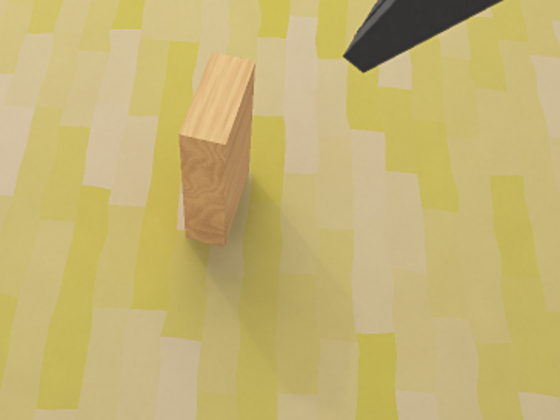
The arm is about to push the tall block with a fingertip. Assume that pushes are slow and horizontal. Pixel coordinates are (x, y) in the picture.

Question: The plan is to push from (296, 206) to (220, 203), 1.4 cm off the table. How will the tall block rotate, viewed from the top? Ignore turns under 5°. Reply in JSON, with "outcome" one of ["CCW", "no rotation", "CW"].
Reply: {"outcome": "CW"}
